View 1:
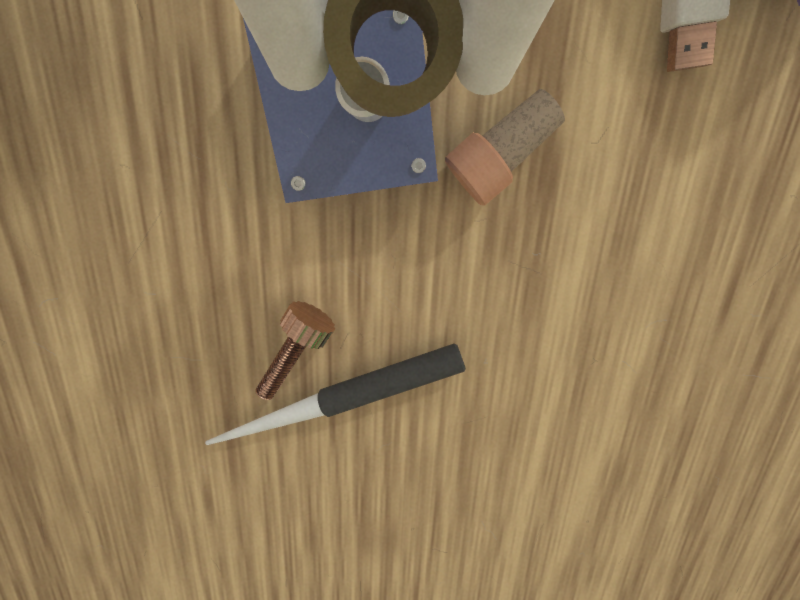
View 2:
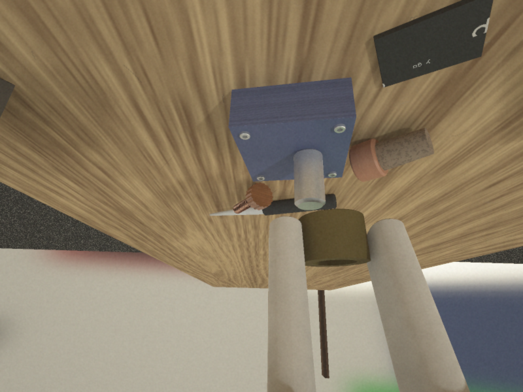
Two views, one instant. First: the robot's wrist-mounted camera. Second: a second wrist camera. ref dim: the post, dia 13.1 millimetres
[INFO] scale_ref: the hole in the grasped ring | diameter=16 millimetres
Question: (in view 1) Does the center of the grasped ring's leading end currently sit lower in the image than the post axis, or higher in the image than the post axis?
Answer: higher
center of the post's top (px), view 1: (362,86)
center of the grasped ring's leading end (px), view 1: (390,53)
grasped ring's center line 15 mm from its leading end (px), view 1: (393,38)
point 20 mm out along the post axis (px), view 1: (355,73)
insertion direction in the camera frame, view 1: [-0.02, -0.34, 0.94]
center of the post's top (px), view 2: (310,206)
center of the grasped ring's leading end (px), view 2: (330,218)
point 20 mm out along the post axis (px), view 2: (312,253)
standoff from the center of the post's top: 7.2 mm
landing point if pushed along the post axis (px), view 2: (328,201)
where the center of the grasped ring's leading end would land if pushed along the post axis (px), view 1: (390,60)
